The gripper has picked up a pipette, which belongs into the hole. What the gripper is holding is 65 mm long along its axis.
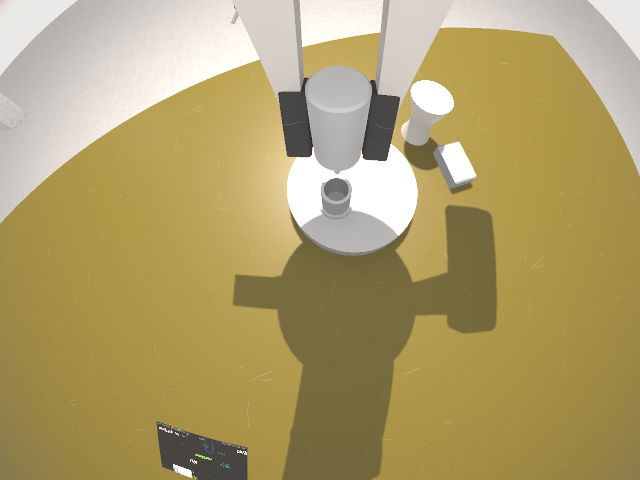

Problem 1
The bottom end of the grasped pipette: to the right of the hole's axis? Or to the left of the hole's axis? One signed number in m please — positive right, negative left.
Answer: 0.0002
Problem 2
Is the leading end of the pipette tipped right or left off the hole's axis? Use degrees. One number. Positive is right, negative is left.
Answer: 0
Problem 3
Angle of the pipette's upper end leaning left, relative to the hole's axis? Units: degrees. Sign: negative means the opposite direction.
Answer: 0
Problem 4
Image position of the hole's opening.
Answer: (336, 189)
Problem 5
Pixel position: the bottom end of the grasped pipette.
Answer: (337, 172)
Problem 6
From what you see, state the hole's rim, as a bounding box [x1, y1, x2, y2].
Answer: [323, 178, 348, 200]
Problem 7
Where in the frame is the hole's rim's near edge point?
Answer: (335, 200)
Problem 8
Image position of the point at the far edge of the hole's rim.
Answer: (336, 178)
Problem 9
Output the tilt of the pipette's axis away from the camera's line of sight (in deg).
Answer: 25 deg
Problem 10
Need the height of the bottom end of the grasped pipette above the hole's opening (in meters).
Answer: 0.0232 m
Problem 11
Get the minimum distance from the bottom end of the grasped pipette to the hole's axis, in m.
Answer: 0.0003 m
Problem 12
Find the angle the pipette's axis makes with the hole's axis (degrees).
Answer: 0 deg
